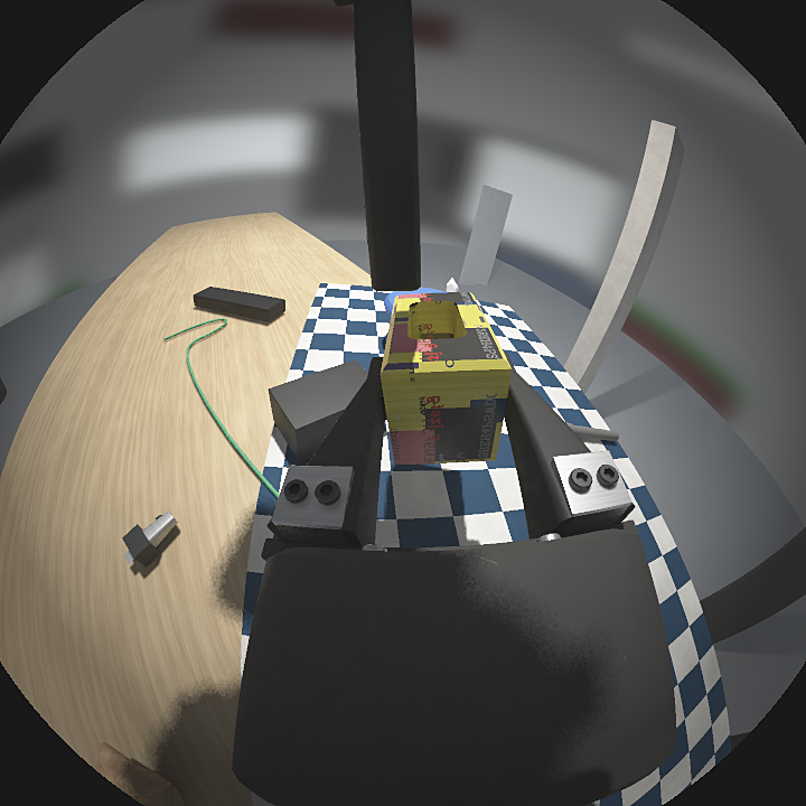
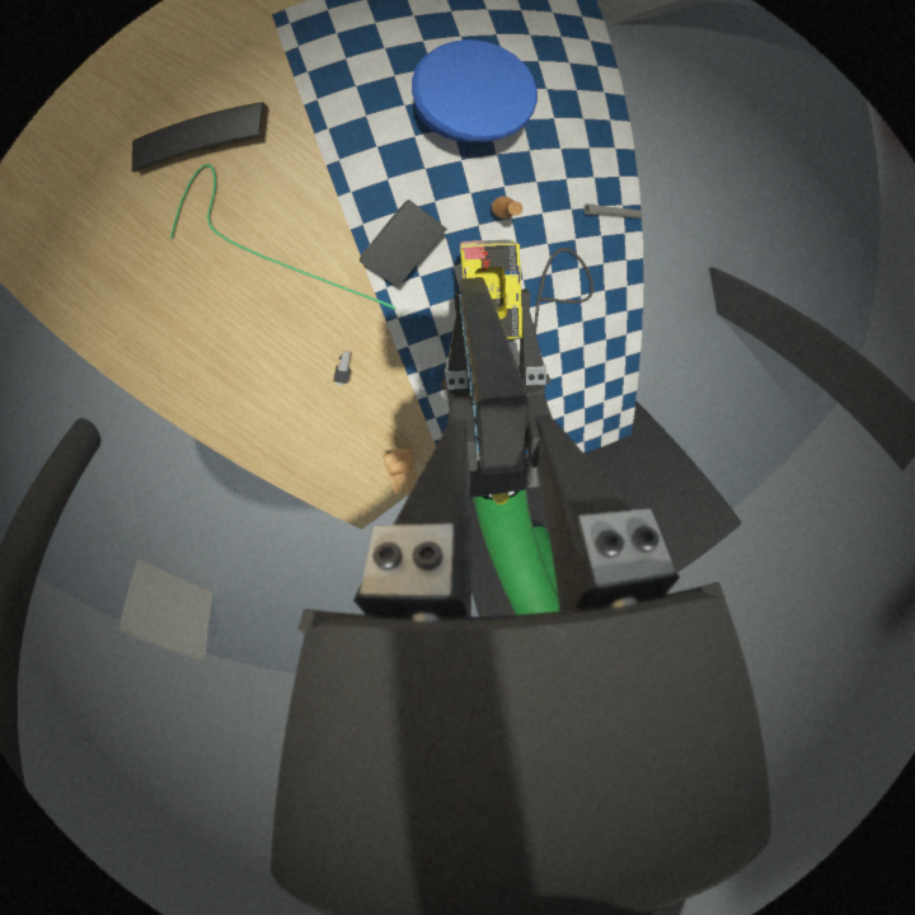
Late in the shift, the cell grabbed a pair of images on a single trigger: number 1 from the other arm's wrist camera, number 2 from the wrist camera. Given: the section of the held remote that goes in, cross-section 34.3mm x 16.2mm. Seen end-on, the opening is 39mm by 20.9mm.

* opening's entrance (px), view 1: [434, 317]
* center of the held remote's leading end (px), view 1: [398, 276]
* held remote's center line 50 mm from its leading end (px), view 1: [392, 142]
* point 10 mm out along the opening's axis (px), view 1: [433, 293]
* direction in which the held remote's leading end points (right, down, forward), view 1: [0.04, 0.74, 0.68]
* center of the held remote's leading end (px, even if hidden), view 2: [473, 301]
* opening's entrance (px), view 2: [491, 293]
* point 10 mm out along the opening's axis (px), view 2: [492, 297]
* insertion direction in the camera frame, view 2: [0.02, -0.67, 0.74]
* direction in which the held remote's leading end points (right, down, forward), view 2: [-0.04, -0.72, 0.70]
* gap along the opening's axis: 17.8 mm
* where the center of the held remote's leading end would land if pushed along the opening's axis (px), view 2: [472, 295]
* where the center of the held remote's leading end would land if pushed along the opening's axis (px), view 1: [402, 319]
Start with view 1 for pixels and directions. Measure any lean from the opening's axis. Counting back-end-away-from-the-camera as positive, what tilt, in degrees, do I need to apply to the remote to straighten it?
4 degrees
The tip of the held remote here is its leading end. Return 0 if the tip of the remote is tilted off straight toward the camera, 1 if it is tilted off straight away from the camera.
1
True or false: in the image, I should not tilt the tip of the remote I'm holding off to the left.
True
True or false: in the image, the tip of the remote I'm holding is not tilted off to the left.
False
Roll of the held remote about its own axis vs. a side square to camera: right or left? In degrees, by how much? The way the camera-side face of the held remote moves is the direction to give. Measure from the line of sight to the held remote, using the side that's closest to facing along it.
left, 4°
